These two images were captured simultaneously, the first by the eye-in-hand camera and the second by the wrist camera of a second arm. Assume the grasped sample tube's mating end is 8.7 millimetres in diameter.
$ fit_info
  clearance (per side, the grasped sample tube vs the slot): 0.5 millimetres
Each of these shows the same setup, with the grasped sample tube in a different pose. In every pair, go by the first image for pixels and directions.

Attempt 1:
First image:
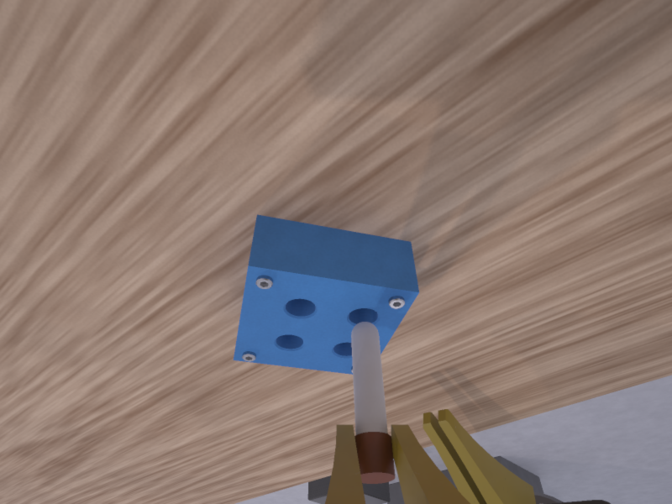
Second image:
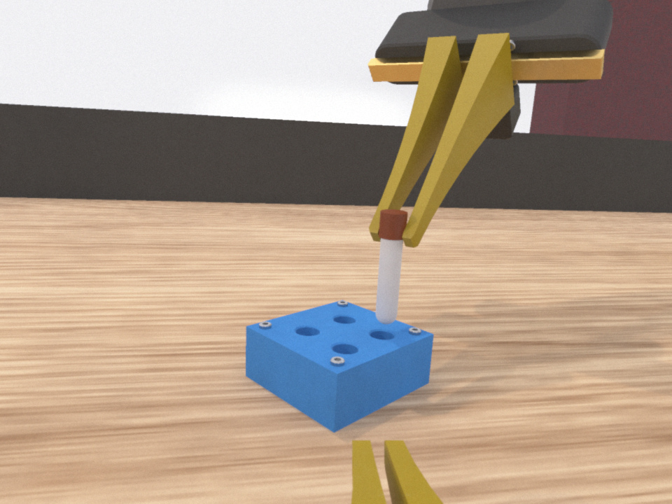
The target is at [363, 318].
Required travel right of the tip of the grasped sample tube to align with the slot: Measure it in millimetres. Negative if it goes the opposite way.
-0.2
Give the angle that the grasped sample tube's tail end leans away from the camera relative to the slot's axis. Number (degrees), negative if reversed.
2.0
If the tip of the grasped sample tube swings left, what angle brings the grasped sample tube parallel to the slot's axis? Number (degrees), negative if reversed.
-0.6
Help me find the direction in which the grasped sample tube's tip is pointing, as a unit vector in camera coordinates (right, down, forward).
[-0.01, -0.76, 0.65]

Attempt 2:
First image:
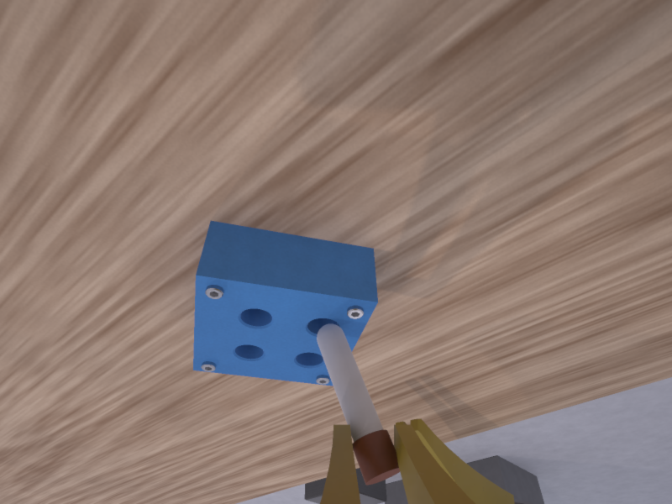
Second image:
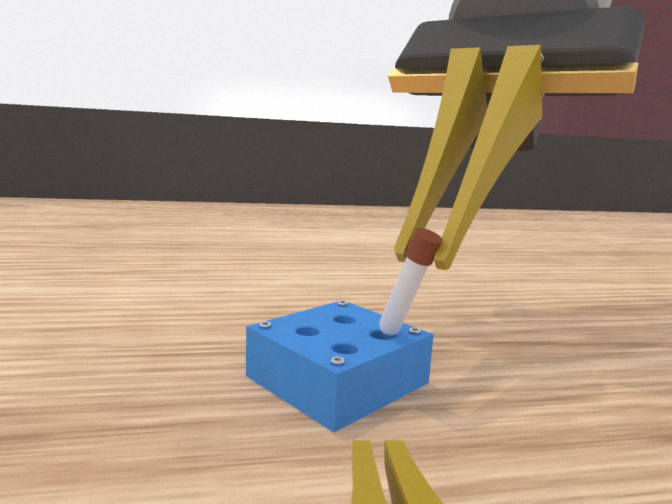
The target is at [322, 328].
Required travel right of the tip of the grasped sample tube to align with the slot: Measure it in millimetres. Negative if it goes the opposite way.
-1.1
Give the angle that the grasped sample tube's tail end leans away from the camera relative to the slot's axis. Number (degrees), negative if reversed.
4.6
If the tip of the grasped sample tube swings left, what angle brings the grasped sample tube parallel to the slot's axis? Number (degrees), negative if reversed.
-19.7
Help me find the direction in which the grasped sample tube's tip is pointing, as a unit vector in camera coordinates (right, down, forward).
[-0.34, -0.75, 0.57]

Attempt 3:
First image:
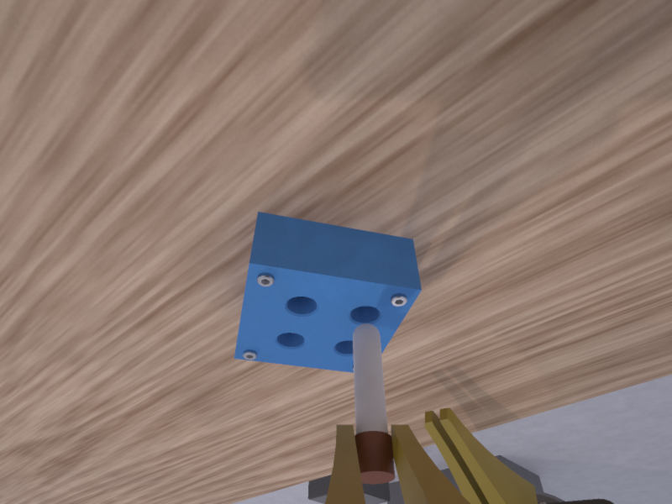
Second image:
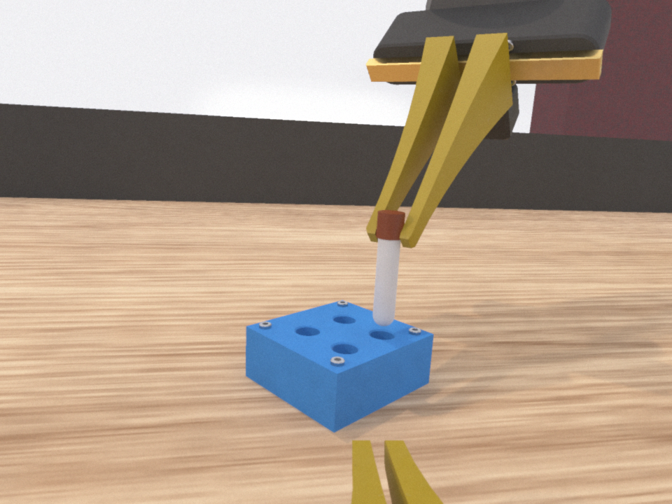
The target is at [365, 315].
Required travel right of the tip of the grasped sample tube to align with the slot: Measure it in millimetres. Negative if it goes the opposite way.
0.0
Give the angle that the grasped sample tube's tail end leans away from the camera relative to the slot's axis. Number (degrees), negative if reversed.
0.0
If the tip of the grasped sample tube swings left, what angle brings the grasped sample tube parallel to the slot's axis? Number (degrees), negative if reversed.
0.0
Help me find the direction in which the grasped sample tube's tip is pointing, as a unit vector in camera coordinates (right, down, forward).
[0.00, -0.73, 0.68]

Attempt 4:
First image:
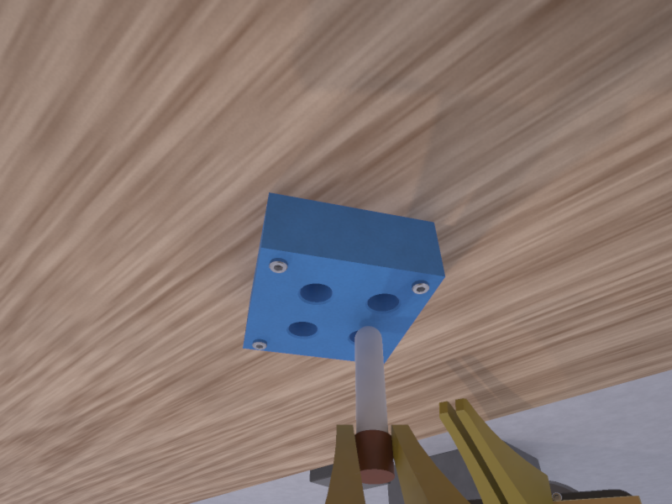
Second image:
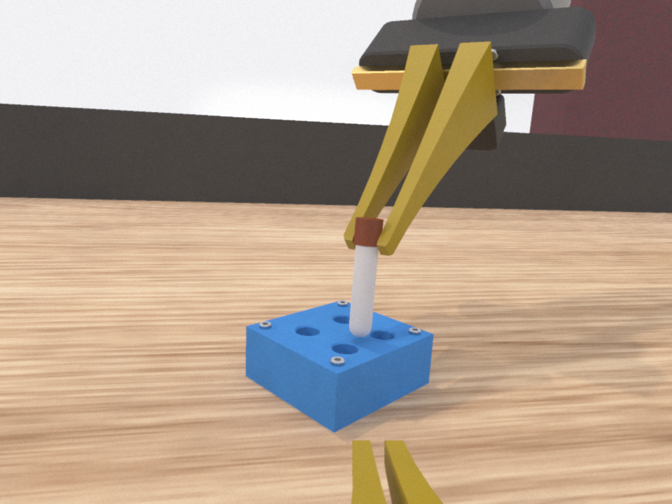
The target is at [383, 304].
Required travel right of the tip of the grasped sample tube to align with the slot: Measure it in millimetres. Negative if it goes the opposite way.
5.4
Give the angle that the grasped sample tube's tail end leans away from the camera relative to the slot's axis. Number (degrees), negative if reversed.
-4.8
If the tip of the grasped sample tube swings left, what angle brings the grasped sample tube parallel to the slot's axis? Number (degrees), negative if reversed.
0.7
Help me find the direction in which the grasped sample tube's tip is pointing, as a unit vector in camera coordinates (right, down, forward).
[0.02, -0.70, 0.71]
